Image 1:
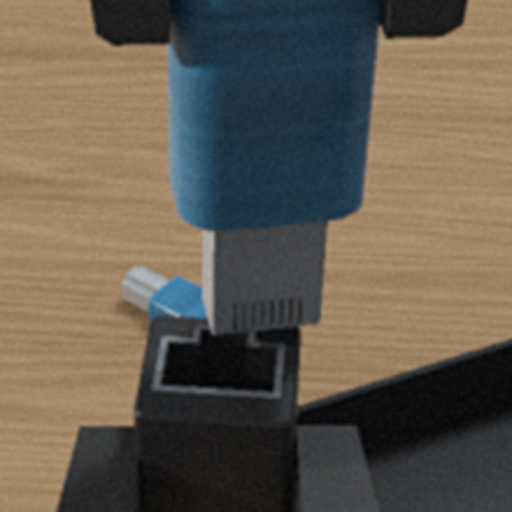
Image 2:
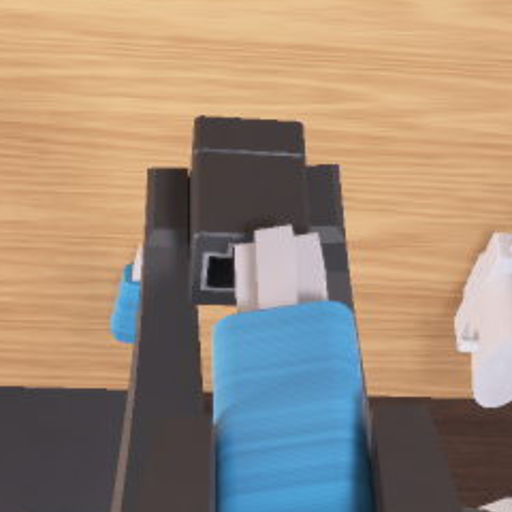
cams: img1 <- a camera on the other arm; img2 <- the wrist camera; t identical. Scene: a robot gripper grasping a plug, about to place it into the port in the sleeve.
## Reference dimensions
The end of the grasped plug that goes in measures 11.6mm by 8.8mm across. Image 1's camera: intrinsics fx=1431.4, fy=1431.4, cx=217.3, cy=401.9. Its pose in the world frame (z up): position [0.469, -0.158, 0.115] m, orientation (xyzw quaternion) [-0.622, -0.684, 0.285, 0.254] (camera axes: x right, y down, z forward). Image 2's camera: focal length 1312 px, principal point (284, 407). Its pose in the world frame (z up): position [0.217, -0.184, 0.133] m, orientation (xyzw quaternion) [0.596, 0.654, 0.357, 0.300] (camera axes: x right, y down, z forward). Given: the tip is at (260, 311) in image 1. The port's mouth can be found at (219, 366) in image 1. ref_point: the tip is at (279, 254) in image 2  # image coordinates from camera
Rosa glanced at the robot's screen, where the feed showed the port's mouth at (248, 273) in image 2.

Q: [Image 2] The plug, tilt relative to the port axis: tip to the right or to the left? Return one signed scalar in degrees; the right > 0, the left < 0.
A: -1
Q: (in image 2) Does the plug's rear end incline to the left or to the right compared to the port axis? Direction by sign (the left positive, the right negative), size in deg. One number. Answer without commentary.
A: -1
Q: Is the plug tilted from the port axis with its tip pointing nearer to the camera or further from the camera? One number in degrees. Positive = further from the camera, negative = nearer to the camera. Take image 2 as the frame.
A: +3
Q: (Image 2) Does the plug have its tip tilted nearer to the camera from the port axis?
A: No
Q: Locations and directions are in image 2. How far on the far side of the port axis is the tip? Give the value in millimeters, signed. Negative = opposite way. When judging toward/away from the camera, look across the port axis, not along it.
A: -6
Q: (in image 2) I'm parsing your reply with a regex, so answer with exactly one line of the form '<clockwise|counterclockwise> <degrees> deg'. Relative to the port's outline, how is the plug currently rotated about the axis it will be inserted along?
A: counterclockwise 16 deg
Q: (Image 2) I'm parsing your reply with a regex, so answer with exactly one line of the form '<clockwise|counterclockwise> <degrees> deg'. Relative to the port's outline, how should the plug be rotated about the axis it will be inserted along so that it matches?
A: clockwise 16 deg
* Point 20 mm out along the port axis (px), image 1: (219, 215)
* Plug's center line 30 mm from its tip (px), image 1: (270, 58)
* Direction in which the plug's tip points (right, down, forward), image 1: [-0.01, 0.75, 0.67]
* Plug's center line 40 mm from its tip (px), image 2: (295, 492)
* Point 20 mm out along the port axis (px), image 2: (251, 386)
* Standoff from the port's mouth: 2 mm
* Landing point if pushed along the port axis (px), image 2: (279, 243)
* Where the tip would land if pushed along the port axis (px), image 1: (260, 325)
